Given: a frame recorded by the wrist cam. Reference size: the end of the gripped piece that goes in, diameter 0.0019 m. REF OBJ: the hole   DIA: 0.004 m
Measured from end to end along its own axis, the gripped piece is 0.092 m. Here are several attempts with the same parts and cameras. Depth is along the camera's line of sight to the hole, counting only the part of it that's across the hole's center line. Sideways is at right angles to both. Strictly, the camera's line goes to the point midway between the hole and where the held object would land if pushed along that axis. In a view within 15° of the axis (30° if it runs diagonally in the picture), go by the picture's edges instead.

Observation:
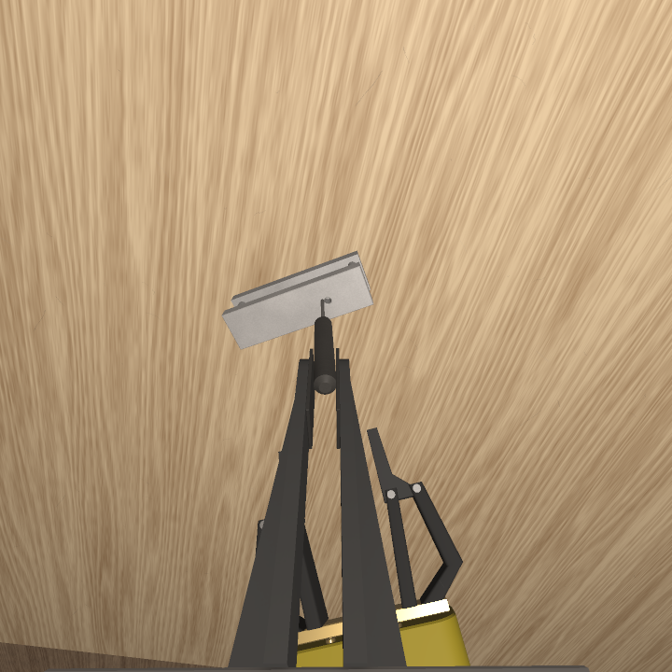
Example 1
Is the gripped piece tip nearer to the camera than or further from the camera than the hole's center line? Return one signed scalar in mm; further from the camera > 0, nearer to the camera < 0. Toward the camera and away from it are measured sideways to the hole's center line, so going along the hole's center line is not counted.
-1.0
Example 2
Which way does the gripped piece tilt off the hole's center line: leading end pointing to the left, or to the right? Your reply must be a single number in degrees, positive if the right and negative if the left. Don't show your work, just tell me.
-2
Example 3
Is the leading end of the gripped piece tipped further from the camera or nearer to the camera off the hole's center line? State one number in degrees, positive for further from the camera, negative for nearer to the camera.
+2
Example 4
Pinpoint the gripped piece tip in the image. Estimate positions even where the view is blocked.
x=322, y=299
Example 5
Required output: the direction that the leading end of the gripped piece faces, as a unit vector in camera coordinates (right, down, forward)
[-0.04, -0.43, 0.90]
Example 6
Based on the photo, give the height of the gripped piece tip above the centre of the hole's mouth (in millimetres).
0.2

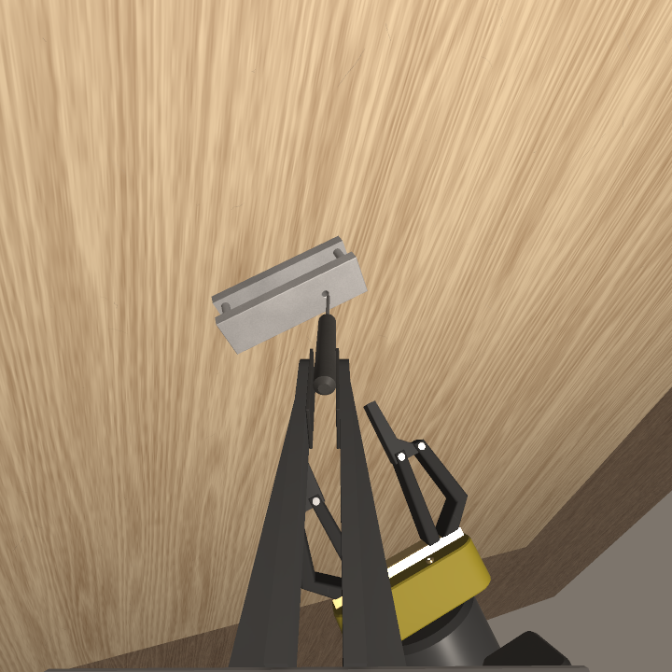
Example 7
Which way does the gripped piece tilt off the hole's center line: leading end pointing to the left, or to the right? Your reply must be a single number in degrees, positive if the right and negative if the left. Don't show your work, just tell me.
+12
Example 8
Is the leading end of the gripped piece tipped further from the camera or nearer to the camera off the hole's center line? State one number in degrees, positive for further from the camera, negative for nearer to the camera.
+17
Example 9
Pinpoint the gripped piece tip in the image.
x=328, y=294
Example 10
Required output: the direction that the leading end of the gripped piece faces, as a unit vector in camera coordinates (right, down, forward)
[0.00, -0.46, 0.89]
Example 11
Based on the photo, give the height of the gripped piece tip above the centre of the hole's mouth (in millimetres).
2.1

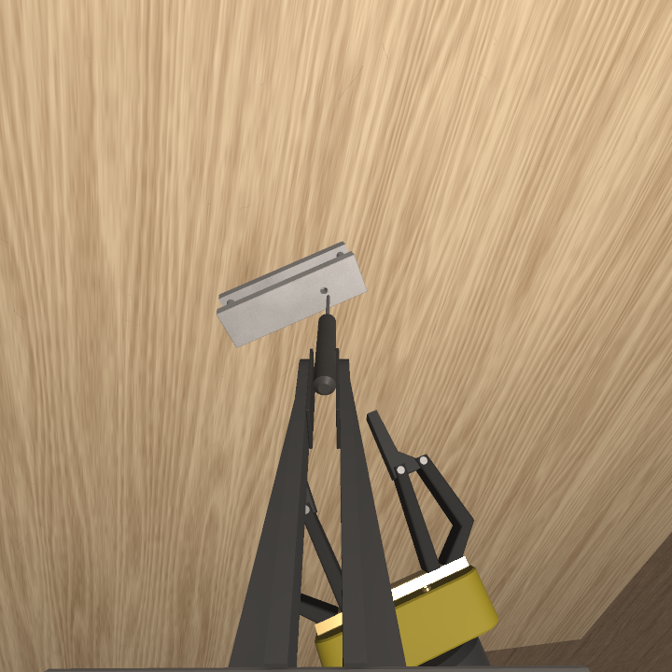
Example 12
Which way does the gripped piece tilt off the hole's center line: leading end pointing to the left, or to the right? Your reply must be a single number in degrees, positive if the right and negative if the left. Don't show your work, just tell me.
+10
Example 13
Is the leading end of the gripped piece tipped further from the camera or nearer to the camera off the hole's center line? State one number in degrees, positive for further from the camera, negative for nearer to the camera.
+5
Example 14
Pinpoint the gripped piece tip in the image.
x=328, y=294
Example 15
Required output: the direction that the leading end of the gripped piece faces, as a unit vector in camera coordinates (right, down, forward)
[0.00, -0.46, 0.89]
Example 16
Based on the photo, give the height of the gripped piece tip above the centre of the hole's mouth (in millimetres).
7.0

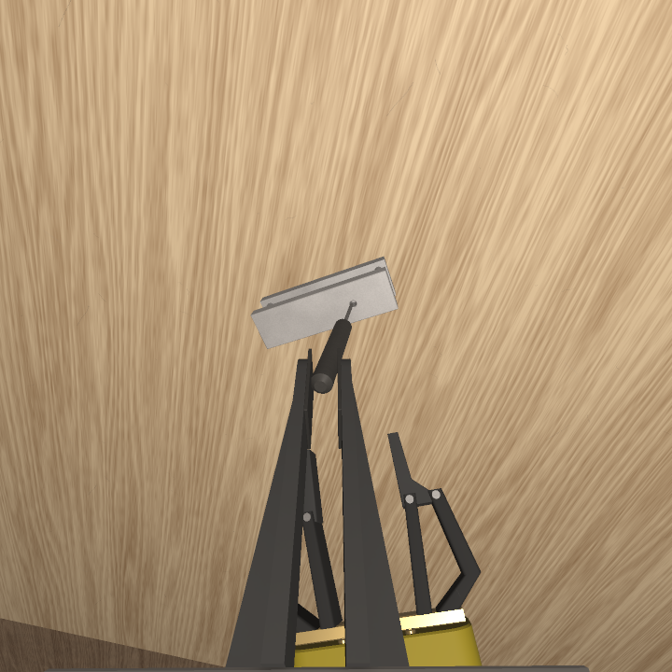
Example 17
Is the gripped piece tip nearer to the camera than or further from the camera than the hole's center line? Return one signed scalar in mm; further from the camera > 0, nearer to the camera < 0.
-2.4
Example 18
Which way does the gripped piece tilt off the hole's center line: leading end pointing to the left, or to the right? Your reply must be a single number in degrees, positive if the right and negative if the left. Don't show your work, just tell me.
+5
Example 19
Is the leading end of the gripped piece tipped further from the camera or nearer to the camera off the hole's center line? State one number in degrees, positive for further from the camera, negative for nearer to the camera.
+1
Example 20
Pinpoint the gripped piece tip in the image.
x=352, y=303
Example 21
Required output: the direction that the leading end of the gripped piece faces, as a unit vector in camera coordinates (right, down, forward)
[0.16, -0.40, 0.90]
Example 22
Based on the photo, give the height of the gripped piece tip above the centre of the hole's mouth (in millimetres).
5.1

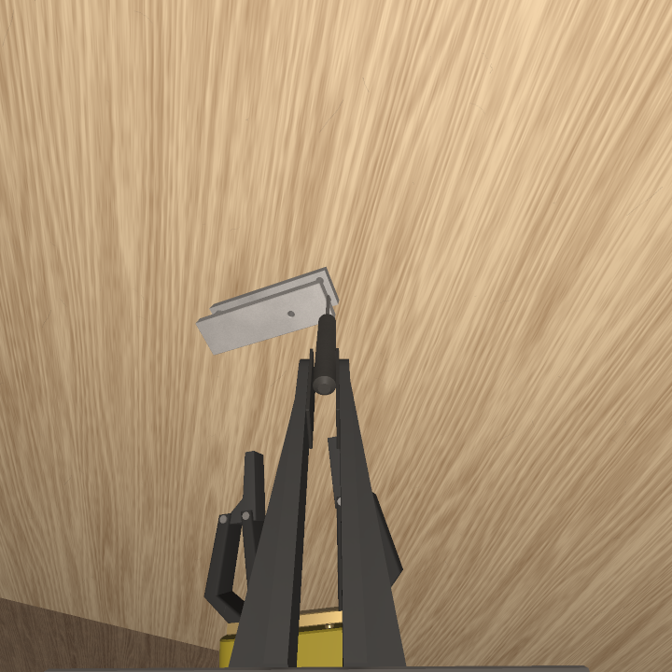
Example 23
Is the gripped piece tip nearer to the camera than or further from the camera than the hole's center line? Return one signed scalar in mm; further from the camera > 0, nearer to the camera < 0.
-24.0
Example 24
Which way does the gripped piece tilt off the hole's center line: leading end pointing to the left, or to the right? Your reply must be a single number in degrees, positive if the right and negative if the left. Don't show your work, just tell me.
-5
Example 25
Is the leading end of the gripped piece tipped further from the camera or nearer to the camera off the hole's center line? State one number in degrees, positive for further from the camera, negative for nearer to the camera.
+2
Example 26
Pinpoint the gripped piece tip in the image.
x=328, y=294
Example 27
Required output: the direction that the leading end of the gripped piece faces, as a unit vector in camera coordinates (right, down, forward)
[0.00, -0.46, 0.89]
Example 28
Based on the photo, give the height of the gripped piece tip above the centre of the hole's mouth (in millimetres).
6.4

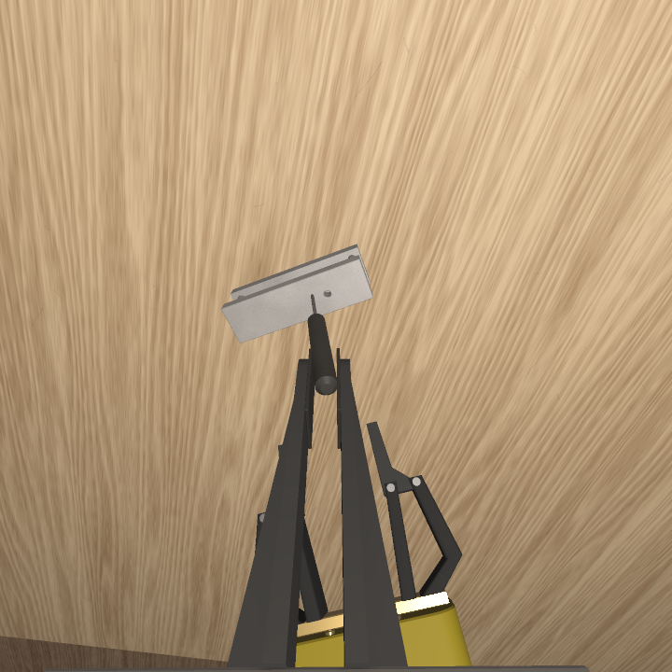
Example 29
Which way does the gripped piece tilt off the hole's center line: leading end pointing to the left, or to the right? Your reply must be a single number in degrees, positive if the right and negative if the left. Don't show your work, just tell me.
-6
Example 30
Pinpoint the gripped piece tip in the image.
x=312, y=294
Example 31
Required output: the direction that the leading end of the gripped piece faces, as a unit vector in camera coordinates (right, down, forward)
[-0.11, -0.47, 0.88]
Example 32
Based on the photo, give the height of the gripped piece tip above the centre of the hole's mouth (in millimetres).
1.6

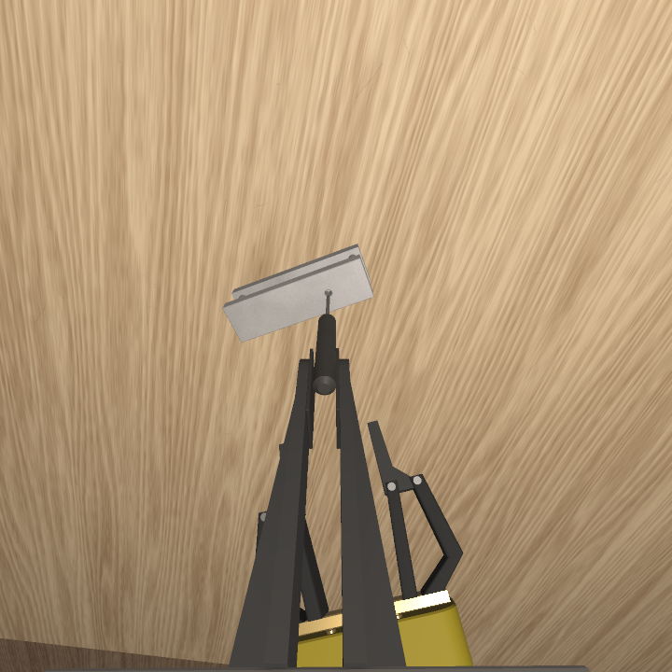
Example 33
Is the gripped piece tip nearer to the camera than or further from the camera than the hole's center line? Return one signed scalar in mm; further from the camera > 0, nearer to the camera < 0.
0.0
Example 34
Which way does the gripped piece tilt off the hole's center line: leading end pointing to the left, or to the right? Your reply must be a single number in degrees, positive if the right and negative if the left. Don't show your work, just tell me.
0
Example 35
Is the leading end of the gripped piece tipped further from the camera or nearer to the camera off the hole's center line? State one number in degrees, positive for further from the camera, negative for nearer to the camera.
0
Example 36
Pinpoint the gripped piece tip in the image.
x=328, y=294
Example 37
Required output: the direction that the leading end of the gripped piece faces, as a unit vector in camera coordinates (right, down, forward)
[0.00, -0.46, 0.89]
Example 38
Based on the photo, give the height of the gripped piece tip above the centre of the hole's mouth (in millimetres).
2.3

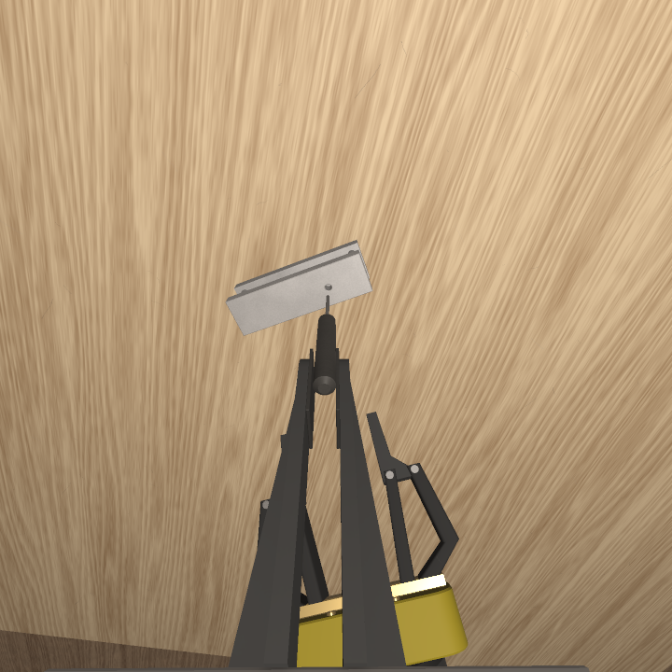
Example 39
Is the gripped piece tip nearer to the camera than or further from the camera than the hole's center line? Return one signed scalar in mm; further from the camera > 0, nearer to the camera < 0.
+0.5
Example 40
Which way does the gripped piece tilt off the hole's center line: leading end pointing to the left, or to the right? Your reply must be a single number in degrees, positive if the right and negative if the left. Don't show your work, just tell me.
0
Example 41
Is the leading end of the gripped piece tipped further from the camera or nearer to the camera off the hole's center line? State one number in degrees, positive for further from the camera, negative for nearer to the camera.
0
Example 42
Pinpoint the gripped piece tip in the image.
x=328, y=294
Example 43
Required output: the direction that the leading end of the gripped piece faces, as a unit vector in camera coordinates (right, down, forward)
[0.00, -0.46, 0.89]
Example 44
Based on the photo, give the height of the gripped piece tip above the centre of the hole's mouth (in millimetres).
10.4
